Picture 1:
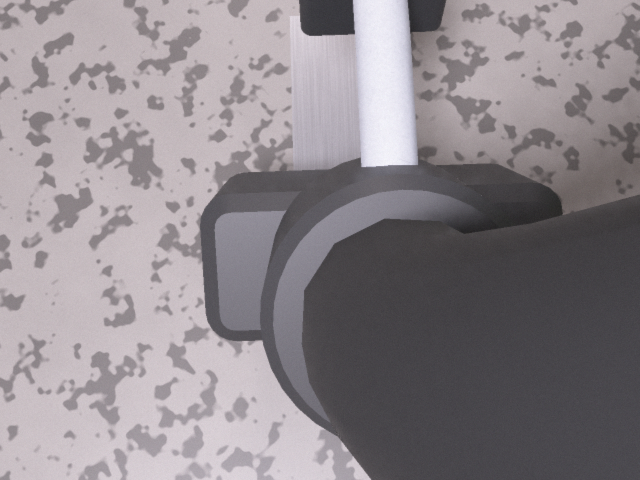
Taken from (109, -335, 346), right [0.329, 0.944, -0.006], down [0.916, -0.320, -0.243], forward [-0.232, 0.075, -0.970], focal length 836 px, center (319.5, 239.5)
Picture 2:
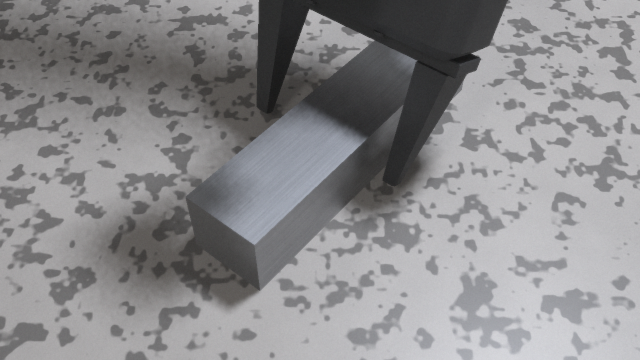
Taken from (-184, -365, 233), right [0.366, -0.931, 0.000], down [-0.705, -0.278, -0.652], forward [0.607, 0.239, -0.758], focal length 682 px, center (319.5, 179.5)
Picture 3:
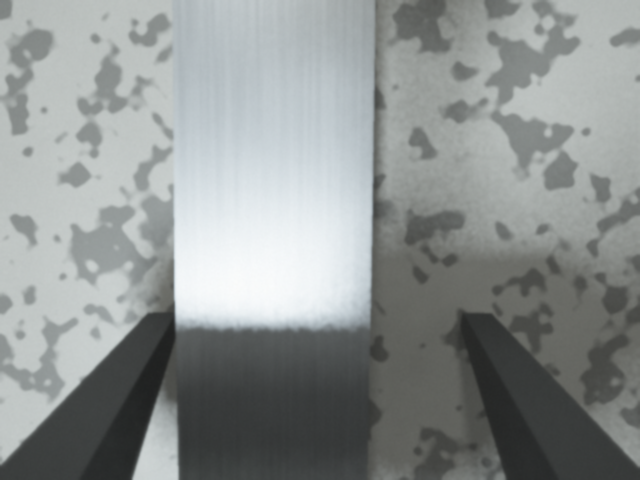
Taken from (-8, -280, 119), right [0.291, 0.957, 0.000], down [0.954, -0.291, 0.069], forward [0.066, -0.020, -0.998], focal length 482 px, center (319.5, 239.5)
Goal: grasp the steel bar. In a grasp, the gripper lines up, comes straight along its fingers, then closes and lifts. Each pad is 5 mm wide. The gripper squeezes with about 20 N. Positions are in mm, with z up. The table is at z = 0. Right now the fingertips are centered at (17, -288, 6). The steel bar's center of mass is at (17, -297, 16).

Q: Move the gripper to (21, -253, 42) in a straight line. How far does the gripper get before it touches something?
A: About 10 mm
